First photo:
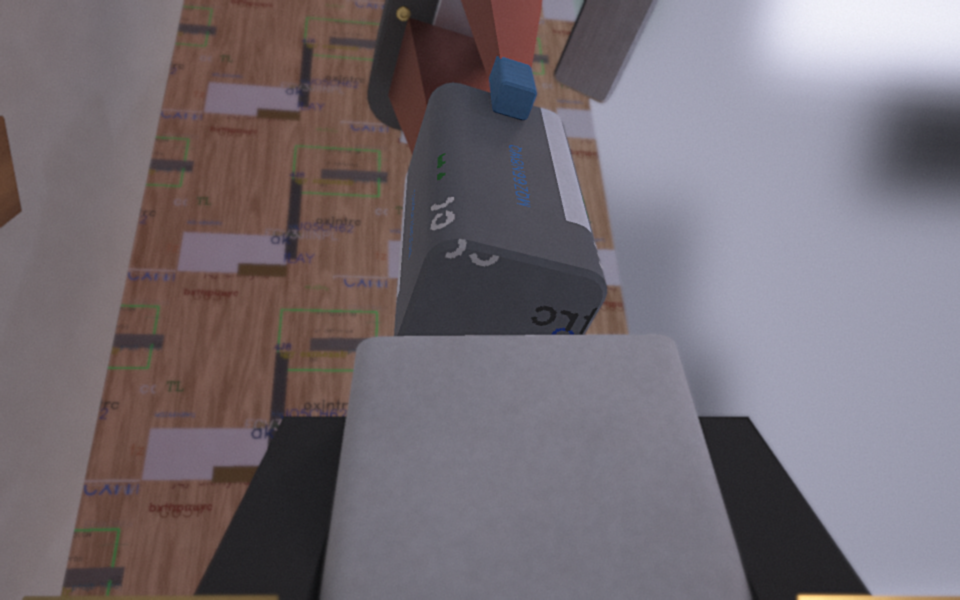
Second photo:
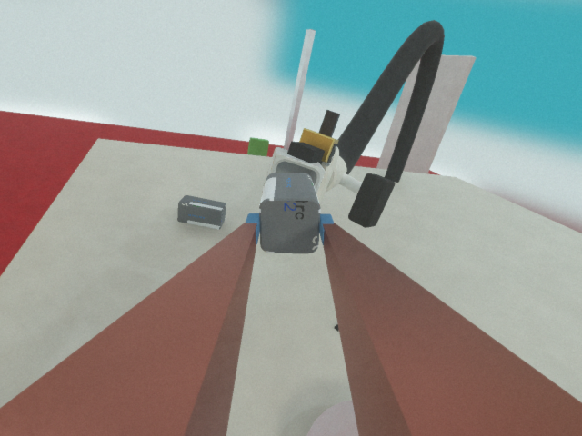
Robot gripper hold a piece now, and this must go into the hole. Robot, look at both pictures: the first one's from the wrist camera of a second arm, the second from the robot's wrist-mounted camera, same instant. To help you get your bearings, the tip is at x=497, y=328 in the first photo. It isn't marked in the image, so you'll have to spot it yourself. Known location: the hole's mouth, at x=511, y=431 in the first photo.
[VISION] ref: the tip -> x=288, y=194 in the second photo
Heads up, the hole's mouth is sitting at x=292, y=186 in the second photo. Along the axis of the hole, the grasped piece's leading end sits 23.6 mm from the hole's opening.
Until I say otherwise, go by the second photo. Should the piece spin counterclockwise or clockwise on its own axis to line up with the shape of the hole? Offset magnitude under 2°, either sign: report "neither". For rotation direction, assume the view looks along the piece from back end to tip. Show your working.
Across its tip, its midline runs from x=267, y=194 to x=310, y=195
Matched to the hole, that would run from x=268, y=188 to x=308, y=201
So it's rolled about 18° counterclockwise
Final answer: clockwise
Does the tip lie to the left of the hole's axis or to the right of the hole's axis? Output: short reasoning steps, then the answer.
Tip at x=288, y=194, hole at x=292, y=186
Gap along the axis ≈ 23.6 mm
Pushed straight in, it lands at x=287, y=185
Its miss has a component of 5.2 px left
Scale that way ≈ 1.35 px/mm
Offset = 5.2 / 1.35 = 3.9 mm
Final answer: left
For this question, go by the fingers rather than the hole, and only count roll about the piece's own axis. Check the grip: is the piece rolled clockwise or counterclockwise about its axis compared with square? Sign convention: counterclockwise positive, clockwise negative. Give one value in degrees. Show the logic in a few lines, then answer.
Across its tip, its midline runs from x=267, y=194 to x=310, y=195
Square in the fingers, that would run from x=267, y=194 to x=310, y=195
So it's rolled about 0°
Final answer: 0
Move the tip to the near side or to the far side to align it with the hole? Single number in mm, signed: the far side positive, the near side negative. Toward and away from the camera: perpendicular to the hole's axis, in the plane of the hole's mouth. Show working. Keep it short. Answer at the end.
The second photo: tip at x=288, y=194, hole at x=292, y=186
The first photo: tip at x=497, y=328, hole at x=511, y=431
Let g be the gap along the axis, d the offset away from the second photo's camera, and s the offset to the right in the second photo
s ≈ -3.9 mm
In the second photo it looks 5.1 mm out along the axis: 0.26 g + 0.96 d + 0.03 s = 5.1
In the first photo it looks 16.8 mm out along the axis: 0.81 g + 0.33 d + 0.49 s = 16.8
Solving: g = 23.5 mm, d = -0.9 mm
Final answer: +0.9
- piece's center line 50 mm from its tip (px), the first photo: x=483, y=169
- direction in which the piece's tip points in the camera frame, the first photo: [0.04, 0.66, -0.75]
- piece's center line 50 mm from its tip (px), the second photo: x=289, y=223
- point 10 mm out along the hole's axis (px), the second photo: x=293, y=189
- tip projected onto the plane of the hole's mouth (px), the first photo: x=503, y=448
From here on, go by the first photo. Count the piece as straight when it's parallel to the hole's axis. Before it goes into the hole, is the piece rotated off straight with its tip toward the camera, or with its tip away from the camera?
It's rotated with its tip toward the camera.
